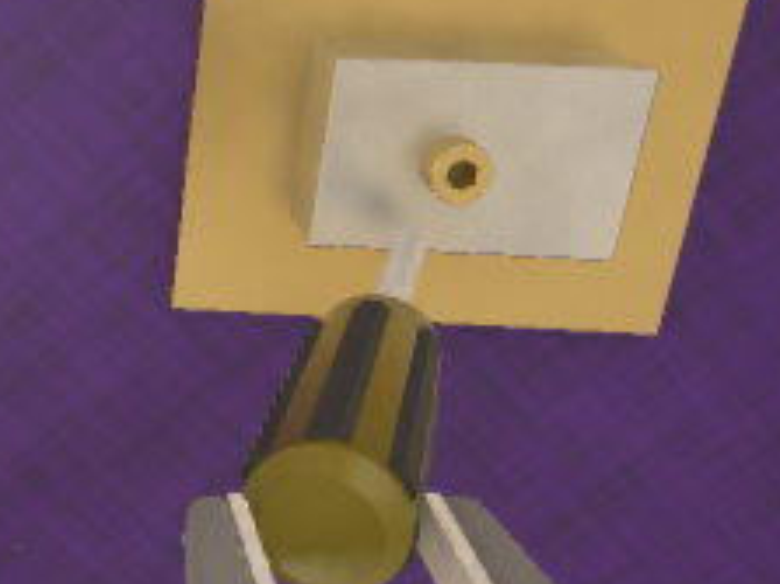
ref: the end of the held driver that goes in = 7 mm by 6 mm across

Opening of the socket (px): x=462, y=175
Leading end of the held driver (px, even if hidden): x=411, y=237
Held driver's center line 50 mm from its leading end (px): x=391, y=301
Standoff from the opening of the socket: 1.1 mm
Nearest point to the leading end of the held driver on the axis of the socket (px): x=464, y=177
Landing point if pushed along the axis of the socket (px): x=409, y=235
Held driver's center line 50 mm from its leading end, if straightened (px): x=485, y=322

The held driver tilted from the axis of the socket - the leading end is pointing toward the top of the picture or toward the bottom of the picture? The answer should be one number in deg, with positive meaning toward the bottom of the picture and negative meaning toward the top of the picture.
3

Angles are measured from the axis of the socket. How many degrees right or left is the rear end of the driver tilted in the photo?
20° left.

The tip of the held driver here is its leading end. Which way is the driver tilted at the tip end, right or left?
Right

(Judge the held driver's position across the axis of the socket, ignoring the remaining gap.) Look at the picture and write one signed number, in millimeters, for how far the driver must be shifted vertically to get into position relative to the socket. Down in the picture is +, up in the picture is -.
-14.6 mm

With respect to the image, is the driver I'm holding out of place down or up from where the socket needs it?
down

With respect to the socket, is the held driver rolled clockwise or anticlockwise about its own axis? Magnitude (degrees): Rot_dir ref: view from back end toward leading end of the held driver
Can't tell exactly from this view: somewhere between 13° clockwise and 14° anticlockwise. A closer look or another angle would help.
